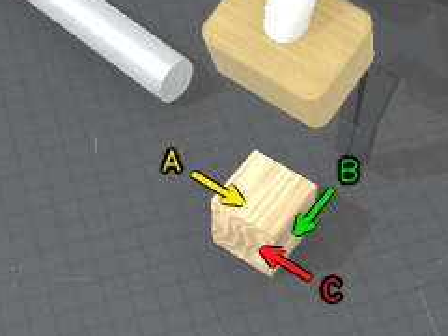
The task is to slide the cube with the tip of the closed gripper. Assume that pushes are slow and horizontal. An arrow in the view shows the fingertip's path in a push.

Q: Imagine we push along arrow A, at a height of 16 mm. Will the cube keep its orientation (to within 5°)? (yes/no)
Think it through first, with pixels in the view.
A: The push goes from [194, 174] to [240, 201].
In the view, it goes mostly right.
The center of mass is at [263, 214].
The push's line passes through the center of mass.
Pushing right, through the center of mass, slides it with almost no turn.
Answer: yes
